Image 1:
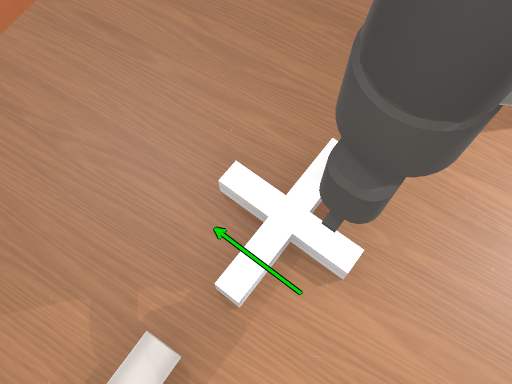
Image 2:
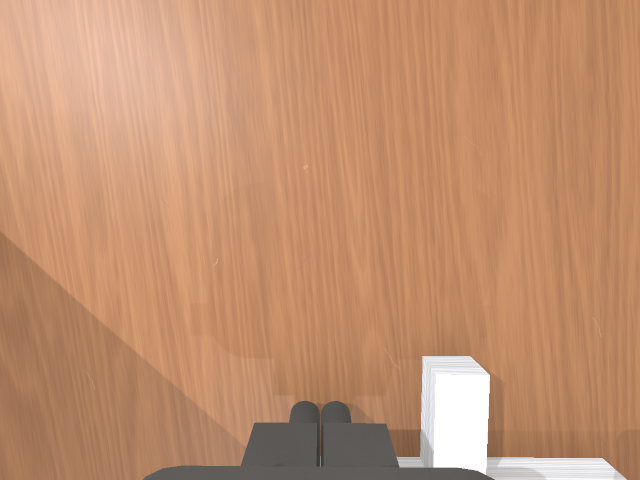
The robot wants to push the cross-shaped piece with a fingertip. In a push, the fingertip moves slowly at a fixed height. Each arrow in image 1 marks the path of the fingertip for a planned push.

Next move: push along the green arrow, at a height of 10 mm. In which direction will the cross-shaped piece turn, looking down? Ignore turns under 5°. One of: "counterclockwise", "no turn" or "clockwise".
clockwise
